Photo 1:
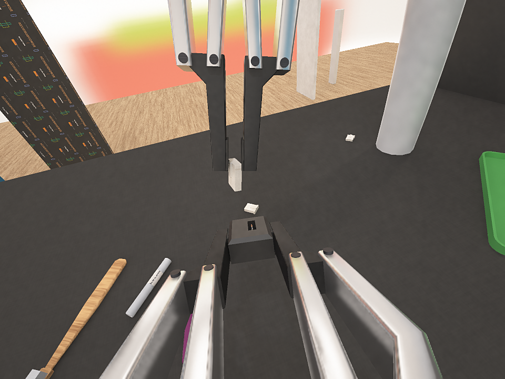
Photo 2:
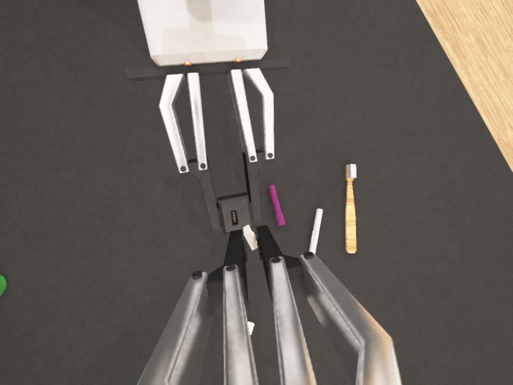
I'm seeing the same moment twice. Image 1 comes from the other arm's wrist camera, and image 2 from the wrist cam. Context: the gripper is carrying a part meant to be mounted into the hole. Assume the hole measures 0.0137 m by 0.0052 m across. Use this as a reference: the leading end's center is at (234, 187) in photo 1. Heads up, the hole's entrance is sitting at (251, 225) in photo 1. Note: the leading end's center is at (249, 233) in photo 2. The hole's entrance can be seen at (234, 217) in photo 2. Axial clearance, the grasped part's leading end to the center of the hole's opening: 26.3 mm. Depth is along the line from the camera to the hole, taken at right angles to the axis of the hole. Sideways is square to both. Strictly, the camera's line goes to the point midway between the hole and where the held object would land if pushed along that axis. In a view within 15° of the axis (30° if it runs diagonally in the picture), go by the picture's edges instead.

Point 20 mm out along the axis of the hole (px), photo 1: (247, 197)
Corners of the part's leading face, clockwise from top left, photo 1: (228, 184), (234, 183), (241, 190), (234, 191)
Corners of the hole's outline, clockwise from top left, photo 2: (230, 210), (236, 209), (238, 224), (232, 225)
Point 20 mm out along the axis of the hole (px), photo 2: (237, 225)
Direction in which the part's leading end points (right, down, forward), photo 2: [-0.06, -0.09, 0.99]
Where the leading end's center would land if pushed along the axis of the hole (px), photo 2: (243, 221)
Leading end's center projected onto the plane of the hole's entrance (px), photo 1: (240, 223)
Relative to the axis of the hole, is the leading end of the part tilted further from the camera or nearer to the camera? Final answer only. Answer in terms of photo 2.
Further
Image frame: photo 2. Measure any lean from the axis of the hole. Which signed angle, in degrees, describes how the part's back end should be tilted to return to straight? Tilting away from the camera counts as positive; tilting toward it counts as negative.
+10°
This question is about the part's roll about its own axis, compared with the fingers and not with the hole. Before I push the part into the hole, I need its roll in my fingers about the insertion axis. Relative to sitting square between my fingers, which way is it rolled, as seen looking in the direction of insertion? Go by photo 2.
Counterclockwise
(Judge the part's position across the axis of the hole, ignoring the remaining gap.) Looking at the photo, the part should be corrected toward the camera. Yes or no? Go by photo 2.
Yes
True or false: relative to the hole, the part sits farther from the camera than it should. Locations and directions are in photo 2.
True
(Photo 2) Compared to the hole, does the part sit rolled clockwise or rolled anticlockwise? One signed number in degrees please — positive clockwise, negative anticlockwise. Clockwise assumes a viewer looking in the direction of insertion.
-18
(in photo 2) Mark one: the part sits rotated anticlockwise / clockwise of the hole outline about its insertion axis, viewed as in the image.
anticlockwise
